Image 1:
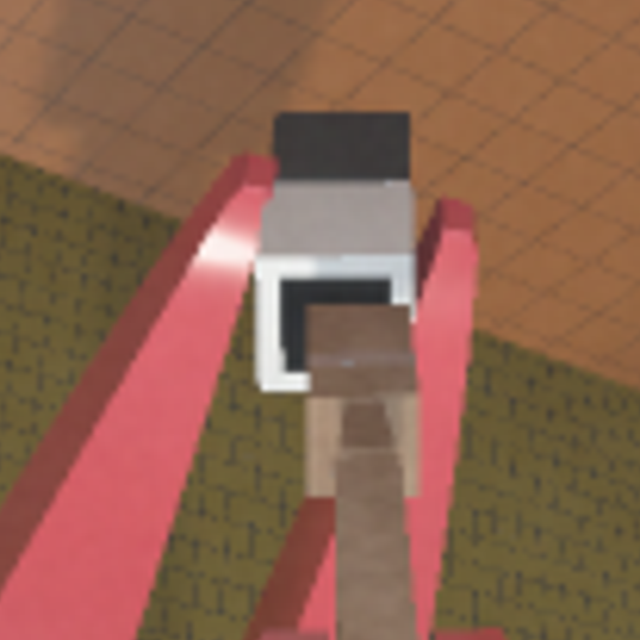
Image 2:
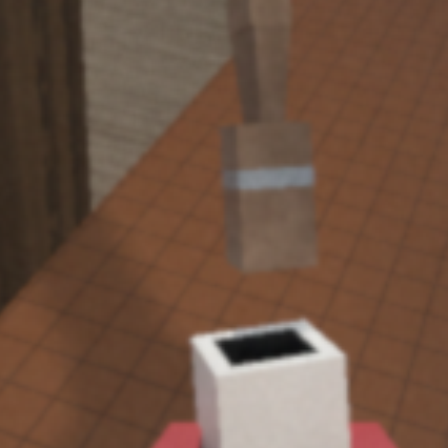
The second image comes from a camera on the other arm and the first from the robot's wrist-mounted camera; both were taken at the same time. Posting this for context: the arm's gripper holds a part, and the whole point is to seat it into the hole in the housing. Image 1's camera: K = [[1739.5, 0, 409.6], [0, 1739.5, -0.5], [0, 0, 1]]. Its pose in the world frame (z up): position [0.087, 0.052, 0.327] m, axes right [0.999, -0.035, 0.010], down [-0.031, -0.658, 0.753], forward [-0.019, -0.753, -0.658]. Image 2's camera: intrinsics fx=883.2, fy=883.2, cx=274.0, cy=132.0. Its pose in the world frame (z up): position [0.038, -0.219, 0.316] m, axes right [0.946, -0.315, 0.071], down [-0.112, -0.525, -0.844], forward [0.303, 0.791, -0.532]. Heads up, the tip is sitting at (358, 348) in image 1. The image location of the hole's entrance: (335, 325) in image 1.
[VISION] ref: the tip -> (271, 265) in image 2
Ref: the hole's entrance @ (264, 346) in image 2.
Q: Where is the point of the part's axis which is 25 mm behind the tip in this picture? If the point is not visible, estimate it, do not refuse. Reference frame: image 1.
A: (364, 464)

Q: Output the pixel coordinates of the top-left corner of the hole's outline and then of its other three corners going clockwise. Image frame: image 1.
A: (282, 279), (387, 279), (387, 370), (284, 370)

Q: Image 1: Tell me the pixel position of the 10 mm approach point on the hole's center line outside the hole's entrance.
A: (333, 371)

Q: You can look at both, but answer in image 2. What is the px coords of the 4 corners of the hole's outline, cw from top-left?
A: (214, 340), (291, 328), (317, 352), (233, 365)

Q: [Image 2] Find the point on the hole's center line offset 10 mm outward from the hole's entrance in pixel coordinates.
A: (259, 280)

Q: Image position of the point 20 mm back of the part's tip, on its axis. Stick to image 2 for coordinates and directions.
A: (264, 135)

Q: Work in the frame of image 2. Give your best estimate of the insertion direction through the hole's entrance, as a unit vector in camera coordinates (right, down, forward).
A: [0.07, 0.99, 0.08]

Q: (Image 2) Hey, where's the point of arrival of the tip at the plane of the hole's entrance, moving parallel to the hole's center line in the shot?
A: (275, 336)

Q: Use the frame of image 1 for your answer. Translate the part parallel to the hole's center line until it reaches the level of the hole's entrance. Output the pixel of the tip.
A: (359, 298)

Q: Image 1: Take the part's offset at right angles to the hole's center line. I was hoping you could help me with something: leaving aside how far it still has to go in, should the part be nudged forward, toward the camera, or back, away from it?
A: back

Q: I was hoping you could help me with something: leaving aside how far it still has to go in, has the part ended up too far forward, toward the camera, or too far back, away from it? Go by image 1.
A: forward

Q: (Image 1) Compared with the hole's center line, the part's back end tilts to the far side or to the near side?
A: near side

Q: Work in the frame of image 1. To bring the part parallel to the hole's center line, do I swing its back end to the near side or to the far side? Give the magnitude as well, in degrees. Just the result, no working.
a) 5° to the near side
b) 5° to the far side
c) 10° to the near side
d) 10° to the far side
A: b

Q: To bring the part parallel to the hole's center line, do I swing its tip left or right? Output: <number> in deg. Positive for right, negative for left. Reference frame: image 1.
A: 2

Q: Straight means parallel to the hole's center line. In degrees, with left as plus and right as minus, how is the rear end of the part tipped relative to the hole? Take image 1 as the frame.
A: -2°

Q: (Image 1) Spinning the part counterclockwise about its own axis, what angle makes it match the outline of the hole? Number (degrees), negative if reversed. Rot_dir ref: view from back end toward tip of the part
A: 0

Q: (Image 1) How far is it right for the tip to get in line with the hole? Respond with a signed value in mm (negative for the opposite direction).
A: -2.7

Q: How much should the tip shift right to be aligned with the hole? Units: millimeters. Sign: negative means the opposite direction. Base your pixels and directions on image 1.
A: -2.7
